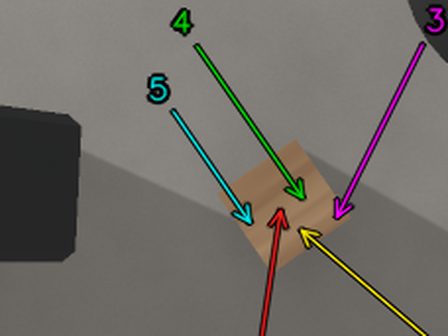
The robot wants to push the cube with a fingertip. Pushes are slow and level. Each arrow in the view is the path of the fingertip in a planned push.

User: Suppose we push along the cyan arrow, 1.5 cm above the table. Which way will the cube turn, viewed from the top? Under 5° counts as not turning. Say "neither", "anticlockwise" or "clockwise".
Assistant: anticlockwise
